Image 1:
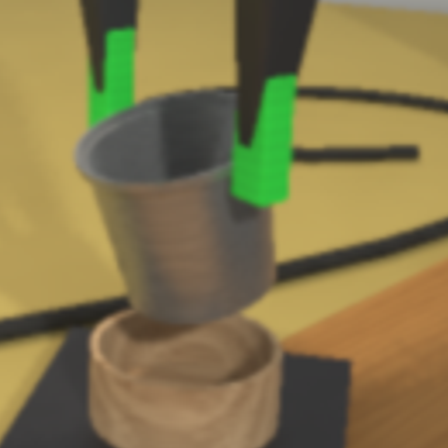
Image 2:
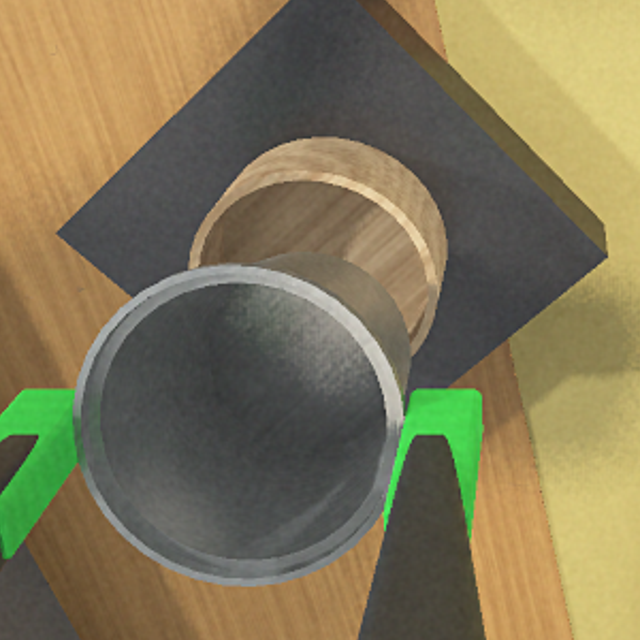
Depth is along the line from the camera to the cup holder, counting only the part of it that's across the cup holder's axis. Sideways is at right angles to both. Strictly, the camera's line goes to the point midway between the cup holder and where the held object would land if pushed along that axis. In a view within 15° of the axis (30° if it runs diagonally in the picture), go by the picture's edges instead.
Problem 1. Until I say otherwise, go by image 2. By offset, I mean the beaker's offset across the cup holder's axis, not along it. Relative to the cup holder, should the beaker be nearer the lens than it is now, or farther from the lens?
Nearer
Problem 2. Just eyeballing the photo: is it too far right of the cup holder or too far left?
It's too far right.
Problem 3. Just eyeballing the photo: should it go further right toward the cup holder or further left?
It should go further left.
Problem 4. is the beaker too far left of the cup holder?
no
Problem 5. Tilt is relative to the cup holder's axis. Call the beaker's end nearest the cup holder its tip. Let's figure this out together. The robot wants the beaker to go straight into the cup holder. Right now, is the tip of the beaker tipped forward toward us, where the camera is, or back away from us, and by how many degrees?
Back away from us, 13 degrees.
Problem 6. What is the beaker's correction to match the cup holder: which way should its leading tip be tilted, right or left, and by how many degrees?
Left, 7 degrees
